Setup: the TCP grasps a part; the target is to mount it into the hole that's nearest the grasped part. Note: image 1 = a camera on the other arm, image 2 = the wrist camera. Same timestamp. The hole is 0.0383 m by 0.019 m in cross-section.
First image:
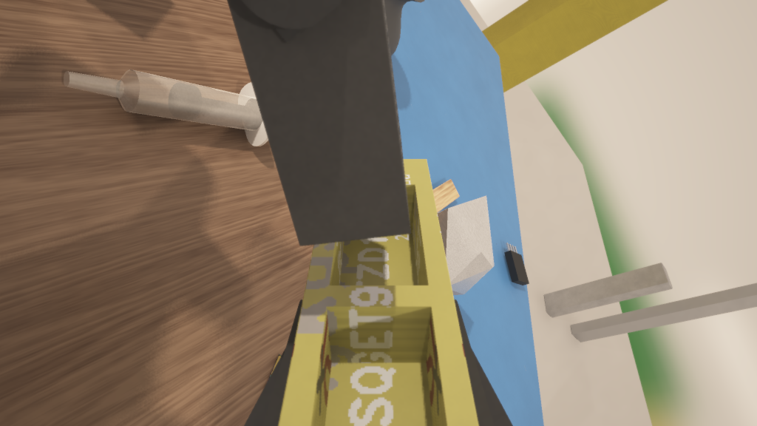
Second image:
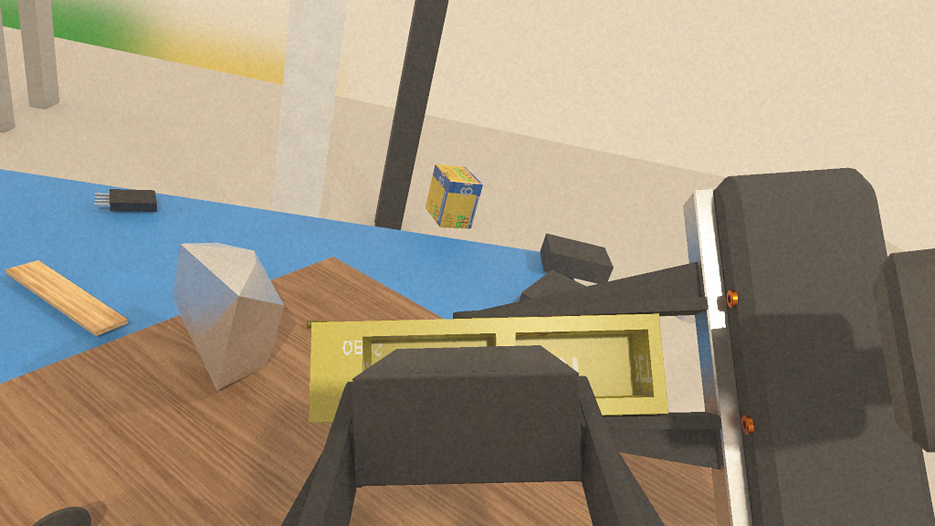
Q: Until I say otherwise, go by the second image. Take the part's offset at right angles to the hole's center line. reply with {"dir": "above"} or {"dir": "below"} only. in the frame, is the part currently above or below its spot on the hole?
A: {"dir": "below"}
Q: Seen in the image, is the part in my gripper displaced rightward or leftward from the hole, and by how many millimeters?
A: Rightward, 11.1 mm
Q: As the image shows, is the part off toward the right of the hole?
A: Yes
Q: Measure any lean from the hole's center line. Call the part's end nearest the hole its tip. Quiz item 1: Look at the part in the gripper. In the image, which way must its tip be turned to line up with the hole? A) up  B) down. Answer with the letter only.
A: B
